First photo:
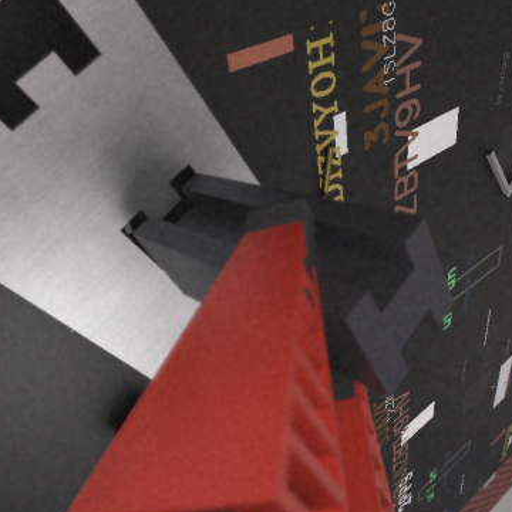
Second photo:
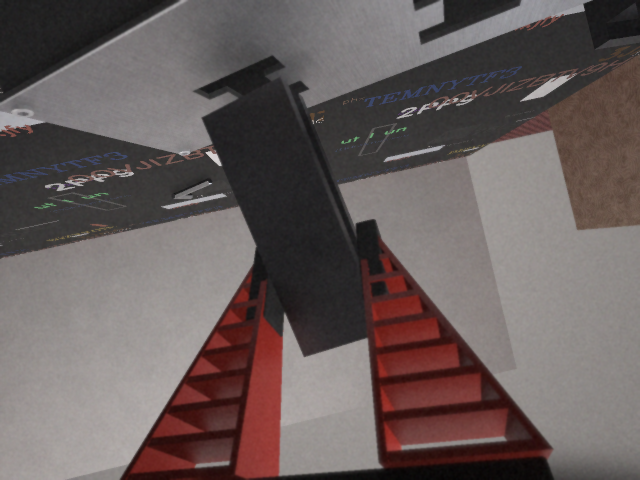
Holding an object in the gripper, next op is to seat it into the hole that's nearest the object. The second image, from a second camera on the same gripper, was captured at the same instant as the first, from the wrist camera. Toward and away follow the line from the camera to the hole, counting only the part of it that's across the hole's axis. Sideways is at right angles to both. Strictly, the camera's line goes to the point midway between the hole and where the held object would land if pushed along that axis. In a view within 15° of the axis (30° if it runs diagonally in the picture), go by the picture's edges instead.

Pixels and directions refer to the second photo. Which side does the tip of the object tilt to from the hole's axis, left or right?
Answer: left
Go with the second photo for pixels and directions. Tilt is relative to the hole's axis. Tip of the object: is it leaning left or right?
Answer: Left.
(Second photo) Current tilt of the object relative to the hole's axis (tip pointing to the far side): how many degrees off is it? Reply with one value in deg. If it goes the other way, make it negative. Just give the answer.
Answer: -5.6
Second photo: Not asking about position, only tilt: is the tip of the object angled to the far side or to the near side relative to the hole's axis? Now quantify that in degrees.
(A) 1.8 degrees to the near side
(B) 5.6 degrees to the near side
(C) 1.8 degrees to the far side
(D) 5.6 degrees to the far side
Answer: B
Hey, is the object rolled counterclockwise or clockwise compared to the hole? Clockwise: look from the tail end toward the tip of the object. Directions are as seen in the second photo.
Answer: clockwise
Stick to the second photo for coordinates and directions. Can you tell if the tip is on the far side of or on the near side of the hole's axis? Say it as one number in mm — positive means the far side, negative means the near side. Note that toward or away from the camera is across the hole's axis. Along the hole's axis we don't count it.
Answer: -0.3
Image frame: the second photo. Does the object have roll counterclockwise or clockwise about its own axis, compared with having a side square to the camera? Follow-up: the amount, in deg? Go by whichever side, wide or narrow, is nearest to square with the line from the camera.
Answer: counterclockwise, 15.0 degrees
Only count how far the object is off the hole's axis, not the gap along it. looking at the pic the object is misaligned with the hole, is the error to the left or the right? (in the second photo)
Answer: to the left
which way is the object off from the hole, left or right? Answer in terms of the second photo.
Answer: left
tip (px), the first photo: x=190, y=234
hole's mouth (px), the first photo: x=181, y=225
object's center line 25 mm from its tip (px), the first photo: x=232, y=249
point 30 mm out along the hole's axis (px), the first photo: x=226, y=259
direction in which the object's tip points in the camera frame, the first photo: [-0.69, -0.22, 0.69]
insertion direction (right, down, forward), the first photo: [-0.64, -0.41, 0.64]
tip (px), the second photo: x=256, y=106
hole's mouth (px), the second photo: x=255, y=90
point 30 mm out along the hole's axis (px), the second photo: x=272, y=166
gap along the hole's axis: 6.4 mm
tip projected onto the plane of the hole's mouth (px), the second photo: x=252, y=90
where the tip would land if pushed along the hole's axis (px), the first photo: x=181, y=227
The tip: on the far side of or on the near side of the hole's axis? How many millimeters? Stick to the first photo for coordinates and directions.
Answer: far side, 0.7 mm
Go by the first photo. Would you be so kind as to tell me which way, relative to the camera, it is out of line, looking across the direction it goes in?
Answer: Away from the camera
